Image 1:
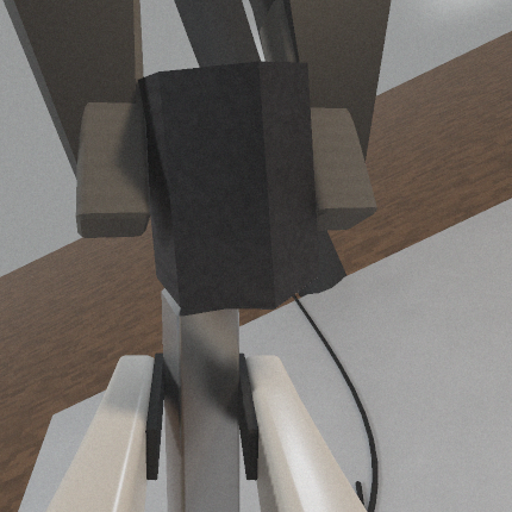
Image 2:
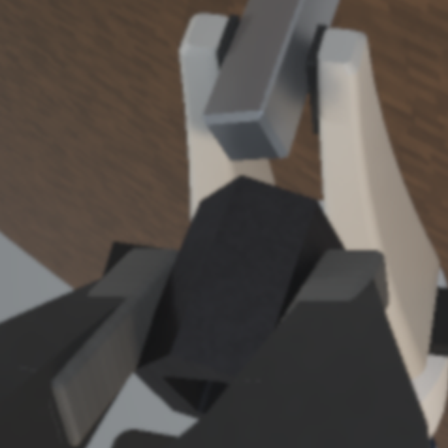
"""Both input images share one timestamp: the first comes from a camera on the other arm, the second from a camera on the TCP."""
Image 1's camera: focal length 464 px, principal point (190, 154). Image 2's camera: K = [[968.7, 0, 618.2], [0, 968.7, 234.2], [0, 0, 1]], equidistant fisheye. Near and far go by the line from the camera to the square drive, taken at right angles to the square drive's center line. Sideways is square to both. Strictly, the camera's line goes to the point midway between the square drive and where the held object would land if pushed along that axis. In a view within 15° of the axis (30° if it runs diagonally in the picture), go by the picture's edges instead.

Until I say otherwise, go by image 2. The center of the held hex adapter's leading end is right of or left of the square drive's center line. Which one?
right
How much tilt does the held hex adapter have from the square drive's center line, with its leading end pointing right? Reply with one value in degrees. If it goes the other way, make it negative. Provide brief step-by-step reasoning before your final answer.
Leading end at (273, 222)
20 mm back along its center line: (227, 352)
If it were straight, that would be at (237, 355)
The difference has a component of 11.2 px left
At about 7.89 px/mm, that's 11.2 / 7.89 = 1.4 mm
Its tail end leans asin(1.4 / 20) = 4° that way, so its leading end points right
=> +4
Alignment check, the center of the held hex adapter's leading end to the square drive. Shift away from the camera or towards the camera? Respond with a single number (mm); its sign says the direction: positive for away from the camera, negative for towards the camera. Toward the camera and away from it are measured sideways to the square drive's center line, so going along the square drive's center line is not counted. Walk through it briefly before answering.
Image 2: leading end at (273, 222), square drive at (243, 141)
Image 1: leading end at (235, 278), square drive at (198, 292)
Let g be the gap along the axis, d the offset away from image 2's camera, and s the offset to the right in image 2
s ≈ 7.1 mm
In image 2 it looks 9.0 mm out along the axis: 0.82 g + 0.57 d - 0.02 s = 9.0
In image 1 it looks 1.6 mm out along the axis: 0.92 g - 0.39 d - 0.11 s = 1.6
Solving: g = 5.8 mm, d = 7.7 mm
=> -7.7
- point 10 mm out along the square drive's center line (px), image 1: (197, 227)
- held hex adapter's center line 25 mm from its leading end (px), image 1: (220, 83)
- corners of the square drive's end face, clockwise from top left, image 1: (166, 286), (213, 279), (233, 299), (181, 307)
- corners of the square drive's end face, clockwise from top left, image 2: (205, 124), (257, 119), (281, 158), (230, 161)
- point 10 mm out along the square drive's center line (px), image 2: (222, 203)
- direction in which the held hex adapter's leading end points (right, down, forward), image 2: [0.11, -0.81, 0.58]
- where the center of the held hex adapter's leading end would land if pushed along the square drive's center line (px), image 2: (283, 187)
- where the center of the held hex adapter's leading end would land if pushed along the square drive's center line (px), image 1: (235, 321)
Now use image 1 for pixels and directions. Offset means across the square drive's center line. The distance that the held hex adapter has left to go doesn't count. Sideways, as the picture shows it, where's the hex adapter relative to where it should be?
Too far right
